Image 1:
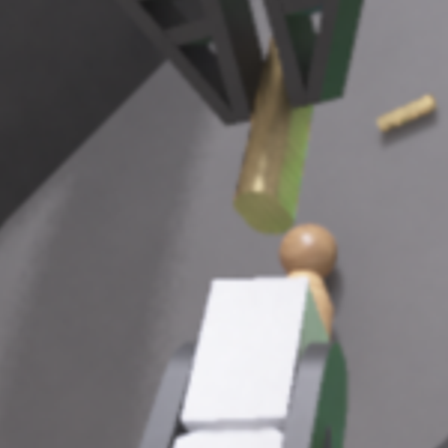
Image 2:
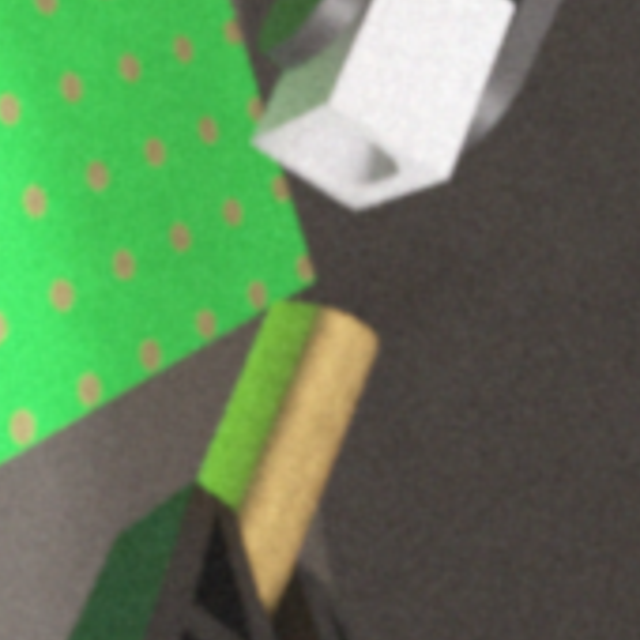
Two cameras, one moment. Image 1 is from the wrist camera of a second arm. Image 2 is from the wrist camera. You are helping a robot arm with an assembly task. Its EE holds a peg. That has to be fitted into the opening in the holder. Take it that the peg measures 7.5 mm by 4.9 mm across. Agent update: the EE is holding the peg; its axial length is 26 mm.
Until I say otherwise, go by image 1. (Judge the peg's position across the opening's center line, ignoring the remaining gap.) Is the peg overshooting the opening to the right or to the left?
left
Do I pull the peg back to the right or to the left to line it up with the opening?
right
